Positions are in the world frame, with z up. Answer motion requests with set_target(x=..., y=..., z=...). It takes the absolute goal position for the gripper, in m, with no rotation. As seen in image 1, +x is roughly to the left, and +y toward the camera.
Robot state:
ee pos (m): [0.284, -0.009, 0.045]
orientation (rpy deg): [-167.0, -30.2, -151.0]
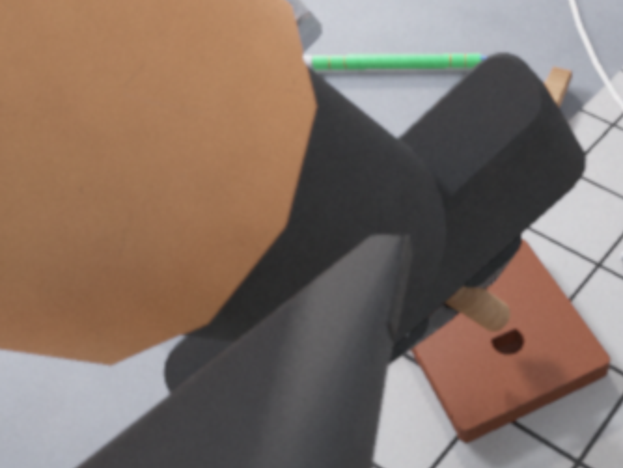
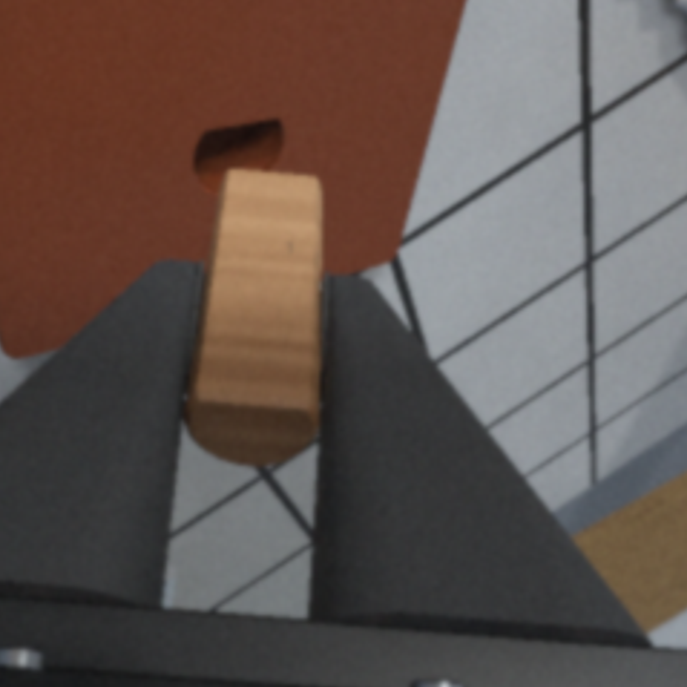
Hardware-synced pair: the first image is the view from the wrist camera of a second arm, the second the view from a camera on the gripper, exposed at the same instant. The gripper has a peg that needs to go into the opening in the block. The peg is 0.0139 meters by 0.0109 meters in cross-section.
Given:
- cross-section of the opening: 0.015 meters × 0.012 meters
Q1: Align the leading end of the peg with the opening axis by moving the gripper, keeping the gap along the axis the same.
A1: set_target(x=0.279, y=-0.007, z=0.045)
